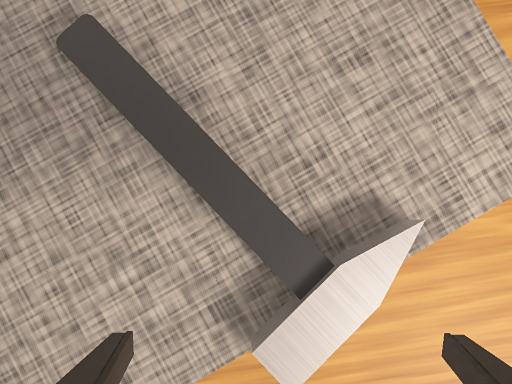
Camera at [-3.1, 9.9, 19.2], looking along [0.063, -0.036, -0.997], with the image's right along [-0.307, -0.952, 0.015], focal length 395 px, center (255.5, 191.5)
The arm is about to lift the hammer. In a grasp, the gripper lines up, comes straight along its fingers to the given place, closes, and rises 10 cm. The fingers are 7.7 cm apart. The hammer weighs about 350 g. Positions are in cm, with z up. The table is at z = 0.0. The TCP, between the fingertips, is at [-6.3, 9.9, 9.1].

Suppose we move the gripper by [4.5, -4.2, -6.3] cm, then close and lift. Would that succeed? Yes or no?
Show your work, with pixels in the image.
Open fingertips: [243, 158] and [425, 161]
Their height above the table: 2.8 cm
Way in: clear.
Between the pads: nothing. They close 2.3 cm to the side of it.
Answer: No

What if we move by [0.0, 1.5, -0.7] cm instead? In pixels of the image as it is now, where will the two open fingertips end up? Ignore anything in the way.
[85, 352] and [376, 354]

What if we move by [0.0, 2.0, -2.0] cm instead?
[88, 342] and [346, 344]

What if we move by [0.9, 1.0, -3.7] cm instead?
[129, 292] and [353, 294]
